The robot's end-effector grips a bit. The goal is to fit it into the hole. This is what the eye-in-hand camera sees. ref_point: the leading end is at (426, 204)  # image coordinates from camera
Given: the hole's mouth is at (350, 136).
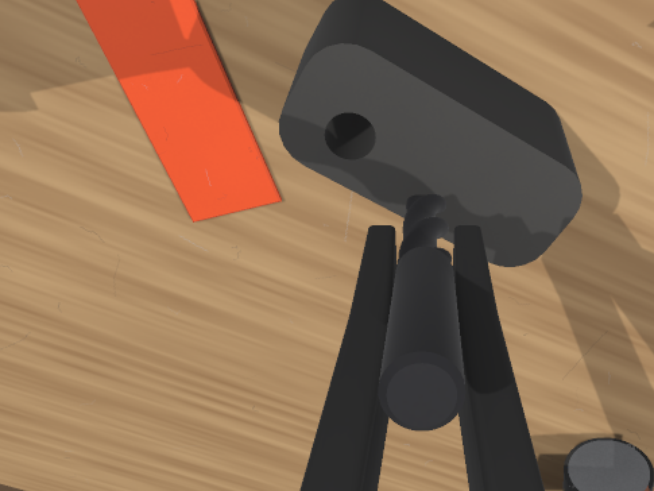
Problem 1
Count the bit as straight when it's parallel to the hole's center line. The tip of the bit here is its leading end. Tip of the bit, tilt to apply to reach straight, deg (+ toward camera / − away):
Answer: 19°

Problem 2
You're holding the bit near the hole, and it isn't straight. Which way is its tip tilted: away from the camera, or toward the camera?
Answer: away

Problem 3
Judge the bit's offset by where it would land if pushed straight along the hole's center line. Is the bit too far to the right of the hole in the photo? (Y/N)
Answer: Y

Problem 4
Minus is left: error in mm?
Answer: 20 mm

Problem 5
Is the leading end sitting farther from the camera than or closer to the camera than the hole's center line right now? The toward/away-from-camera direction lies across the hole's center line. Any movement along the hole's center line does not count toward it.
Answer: farther

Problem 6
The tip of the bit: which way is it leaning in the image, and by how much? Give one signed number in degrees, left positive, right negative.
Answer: -2°

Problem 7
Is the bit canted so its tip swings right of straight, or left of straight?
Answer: Right
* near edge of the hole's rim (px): (351, 112)
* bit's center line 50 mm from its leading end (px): (425, 257)
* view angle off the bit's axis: 11 degrees
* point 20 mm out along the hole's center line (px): (342, 177)

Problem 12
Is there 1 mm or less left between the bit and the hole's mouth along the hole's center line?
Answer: yes
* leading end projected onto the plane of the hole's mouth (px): (426, 202)
